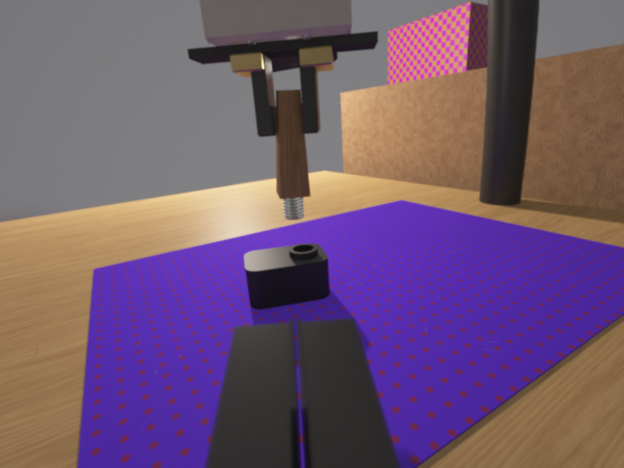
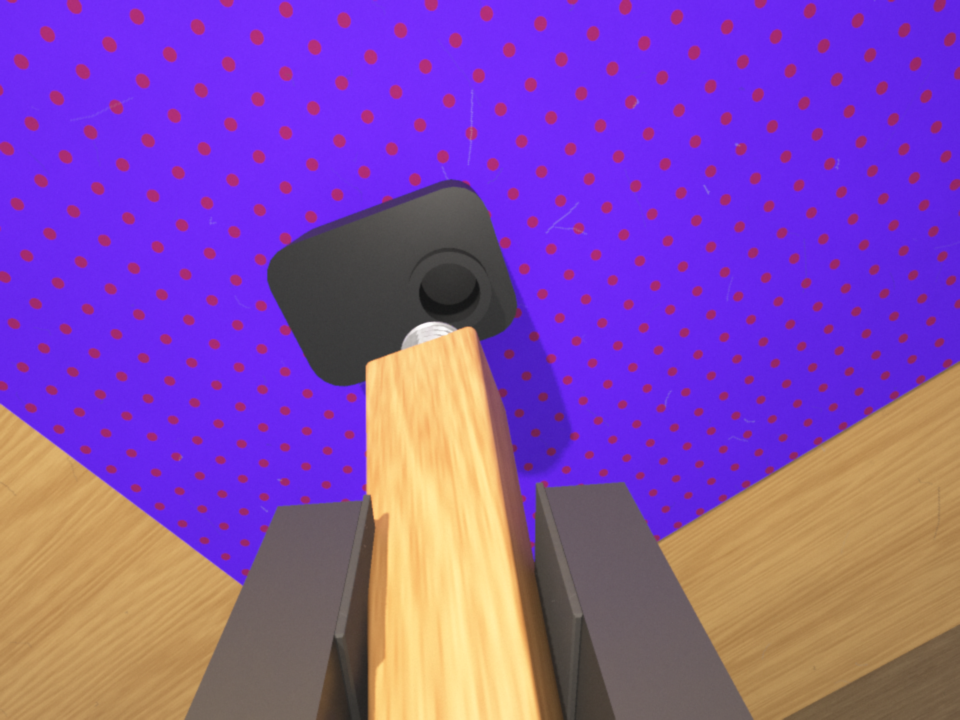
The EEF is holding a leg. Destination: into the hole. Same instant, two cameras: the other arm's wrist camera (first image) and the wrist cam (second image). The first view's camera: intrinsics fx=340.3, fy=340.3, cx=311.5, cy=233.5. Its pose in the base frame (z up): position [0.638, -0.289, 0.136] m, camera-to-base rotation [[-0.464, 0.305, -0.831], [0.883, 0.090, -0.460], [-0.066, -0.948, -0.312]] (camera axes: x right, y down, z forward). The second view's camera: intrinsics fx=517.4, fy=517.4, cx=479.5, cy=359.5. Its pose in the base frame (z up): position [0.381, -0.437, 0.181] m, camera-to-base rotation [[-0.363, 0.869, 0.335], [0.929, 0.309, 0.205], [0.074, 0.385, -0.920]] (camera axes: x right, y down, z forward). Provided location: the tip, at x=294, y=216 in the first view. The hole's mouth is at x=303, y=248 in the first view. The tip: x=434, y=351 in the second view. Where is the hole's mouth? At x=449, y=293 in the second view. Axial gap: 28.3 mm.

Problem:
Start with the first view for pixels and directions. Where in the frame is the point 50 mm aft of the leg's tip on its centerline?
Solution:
x=290, y=150

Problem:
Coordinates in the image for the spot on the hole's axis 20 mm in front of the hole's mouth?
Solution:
x=301, y=224

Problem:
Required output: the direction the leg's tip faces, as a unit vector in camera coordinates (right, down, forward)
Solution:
[0.02, 0.92, 0.39]

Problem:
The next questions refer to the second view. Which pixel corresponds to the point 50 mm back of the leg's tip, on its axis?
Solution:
x=450, y=500

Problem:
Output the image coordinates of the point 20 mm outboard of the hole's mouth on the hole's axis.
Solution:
x=451, y=315

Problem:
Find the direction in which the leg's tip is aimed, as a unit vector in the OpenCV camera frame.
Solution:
[-0.12, -0.45, 0.88]

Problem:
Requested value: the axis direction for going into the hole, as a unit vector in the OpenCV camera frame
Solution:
[-0.07, -0.39, 0.92]

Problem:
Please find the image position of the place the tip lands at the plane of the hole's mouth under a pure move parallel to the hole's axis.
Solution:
x=435, y=314

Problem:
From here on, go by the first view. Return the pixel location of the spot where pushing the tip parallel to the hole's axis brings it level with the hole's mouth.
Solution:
x=297, y=251

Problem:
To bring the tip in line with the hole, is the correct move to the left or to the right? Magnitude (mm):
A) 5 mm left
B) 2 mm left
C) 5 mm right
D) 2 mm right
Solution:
C

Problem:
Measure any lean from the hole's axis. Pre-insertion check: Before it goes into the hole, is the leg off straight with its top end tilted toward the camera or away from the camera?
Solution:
Its top end is tilted 5° toward the camera.

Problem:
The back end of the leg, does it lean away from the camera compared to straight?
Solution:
No

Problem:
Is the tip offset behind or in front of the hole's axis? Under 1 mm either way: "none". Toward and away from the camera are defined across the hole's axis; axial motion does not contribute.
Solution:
In front

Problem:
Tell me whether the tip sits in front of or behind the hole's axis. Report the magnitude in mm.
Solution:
In front, 5 mm

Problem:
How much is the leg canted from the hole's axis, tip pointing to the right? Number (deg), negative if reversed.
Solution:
-2

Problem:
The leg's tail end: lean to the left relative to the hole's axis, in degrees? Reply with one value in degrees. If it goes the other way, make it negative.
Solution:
-2
